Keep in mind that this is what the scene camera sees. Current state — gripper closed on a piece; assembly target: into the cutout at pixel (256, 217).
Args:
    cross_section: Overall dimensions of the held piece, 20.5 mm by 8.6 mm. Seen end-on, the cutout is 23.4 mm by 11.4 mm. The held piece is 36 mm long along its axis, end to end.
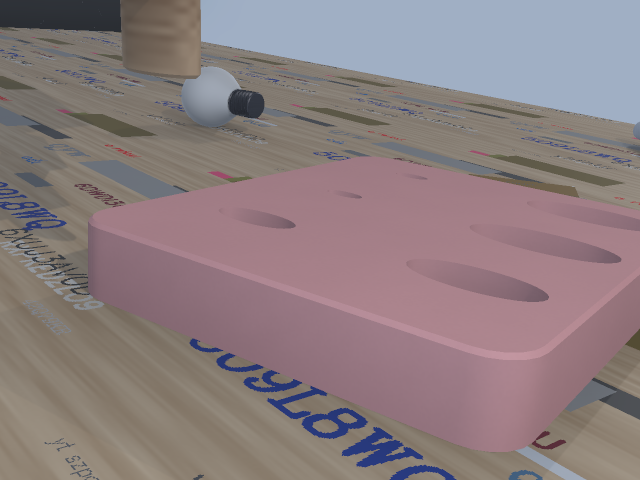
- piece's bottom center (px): (161, 73)
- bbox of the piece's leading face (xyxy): [126, 68, 197, 79]
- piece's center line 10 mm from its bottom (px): (160, 24)
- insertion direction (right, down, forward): [-0.08, 0.95, 0.29]
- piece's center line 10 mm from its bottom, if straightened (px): (162, 24)
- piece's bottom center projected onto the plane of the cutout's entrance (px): (157, 242)

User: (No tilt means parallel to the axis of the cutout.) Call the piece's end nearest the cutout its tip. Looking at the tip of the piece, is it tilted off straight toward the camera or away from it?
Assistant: Away

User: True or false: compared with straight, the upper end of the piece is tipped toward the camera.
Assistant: True

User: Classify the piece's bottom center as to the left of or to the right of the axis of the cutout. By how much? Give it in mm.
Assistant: left, 23.1 mm

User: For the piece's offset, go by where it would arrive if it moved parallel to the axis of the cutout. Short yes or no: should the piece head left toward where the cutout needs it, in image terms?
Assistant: No

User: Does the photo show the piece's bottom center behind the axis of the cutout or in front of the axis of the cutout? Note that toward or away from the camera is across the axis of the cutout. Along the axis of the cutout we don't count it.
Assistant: in front

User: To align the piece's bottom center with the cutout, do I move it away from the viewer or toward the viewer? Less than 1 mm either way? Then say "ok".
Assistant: away

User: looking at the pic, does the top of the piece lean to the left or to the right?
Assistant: left

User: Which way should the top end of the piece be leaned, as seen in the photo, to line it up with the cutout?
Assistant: Right

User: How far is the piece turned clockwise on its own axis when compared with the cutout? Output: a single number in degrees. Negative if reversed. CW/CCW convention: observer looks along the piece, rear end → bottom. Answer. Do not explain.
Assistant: -3

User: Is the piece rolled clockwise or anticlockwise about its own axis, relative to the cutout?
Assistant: anticlockwise
